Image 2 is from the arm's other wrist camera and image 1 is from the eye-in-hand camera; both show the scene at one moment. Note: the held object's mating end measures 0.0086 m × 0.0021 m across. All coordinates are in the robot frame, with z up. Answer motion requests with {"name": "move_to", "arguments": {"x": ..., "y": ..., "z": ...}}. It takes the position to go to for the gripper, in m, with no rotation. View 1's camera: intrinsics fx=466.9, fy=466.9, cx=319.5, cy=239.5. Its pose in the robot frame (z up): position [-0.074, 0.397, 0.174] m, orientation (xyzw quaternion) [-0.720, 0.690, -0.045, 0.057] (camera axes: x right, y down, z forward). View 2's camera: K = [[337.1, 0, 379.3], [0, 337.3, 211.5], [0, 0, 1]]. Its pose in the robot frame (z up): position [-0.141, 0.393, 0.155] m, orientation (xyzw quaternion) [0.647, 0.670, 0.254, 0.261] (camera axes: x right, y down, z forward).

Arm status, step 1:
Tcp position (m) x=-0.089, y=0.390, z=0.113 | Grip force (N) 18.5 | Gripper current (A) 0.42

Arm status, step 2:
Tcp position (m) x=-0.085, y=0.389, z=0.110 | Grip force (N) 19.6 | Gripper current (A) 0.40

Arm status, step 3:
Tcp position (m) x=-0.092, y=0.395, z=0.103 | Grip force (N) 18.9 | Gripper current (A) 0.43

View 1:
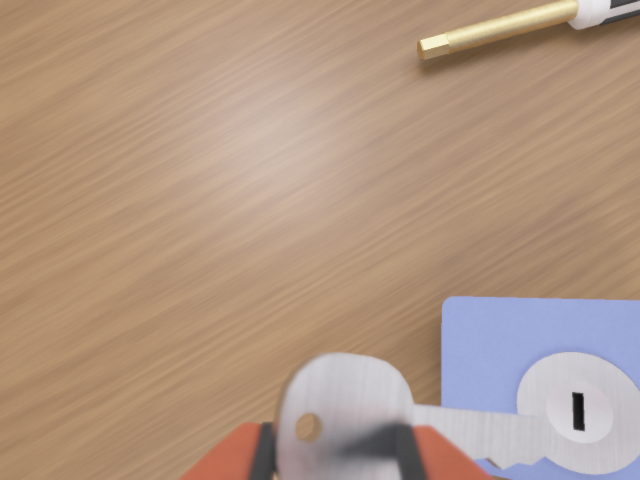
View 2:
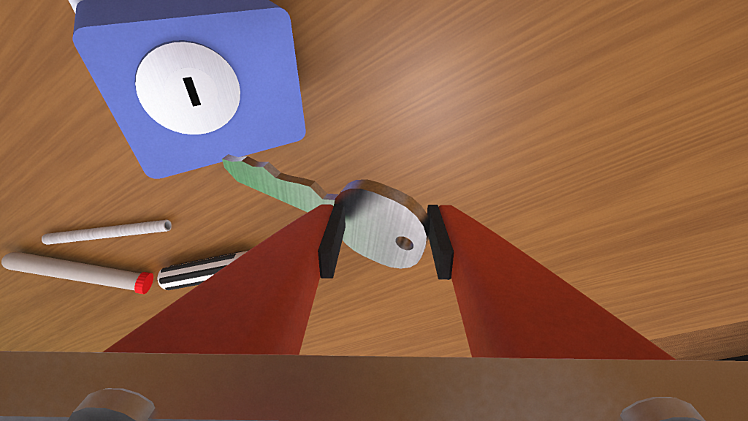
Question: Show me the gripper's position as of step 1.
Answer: x=-0.089, y=0.390, z=0.113
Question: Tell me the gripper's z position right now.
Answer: 0.103
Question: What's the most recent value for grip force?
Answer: 18.9 N
